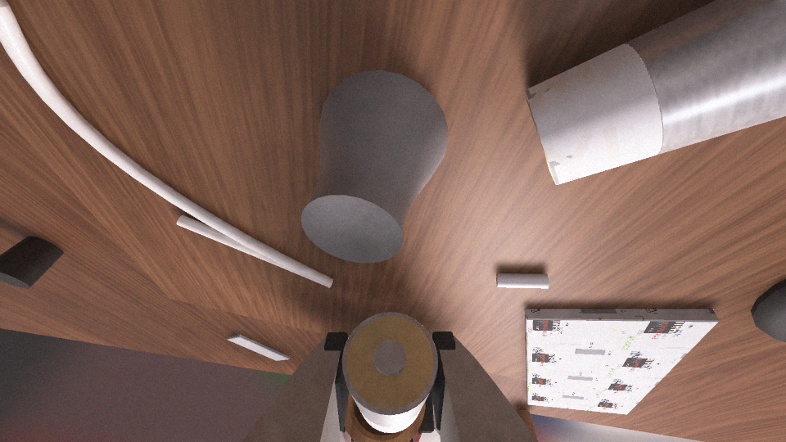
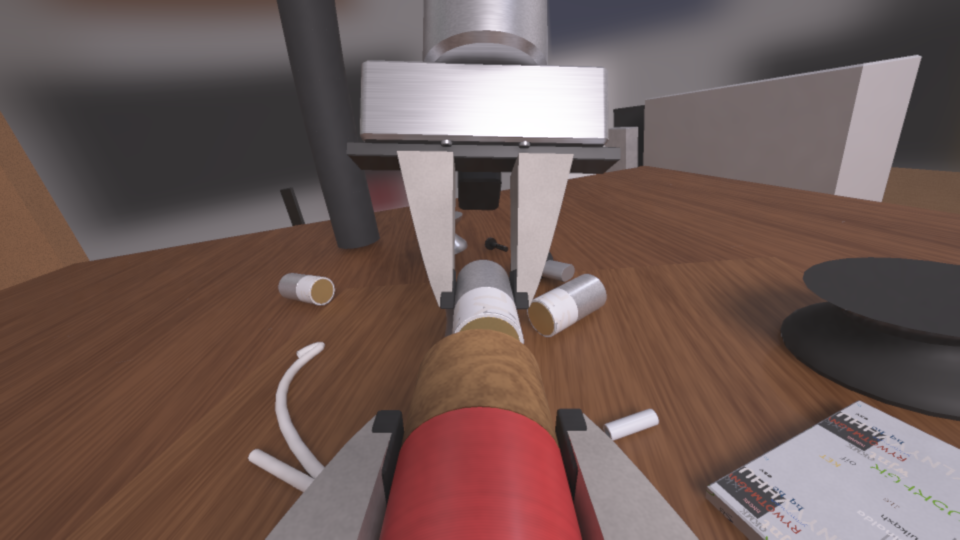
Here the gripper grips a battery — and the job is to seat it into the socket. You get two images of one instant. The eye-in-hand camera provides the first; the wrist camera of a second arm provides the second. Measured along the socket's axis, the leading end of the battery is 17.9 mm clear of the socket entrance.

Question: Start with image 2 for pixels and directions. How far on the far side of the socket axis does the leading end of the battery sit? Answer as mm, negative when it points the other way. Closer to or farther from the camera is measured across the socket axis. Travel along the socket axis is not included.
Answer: -1.3
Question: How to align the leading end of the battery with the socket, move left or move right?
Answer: left
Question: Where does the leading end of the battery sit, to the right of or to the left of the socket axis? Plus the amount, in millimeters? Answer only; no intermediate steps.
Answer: right, 3.2 mm
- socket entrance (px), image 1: [382, 397]
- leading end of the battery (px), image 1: [390, 393]
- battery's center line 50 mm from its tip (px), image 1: [390, 357]
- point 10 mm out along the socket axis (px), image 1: [382, 393]
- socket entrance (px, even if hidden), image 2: [479, 381]
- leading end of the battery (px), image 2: [487, 344]
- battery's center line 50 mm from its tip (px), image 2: [482, 284]
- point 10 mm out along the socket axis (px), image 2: [479, 361]
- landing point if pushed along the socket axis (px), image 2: [489, 378]
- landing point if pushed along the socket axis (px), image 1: [389, 401]
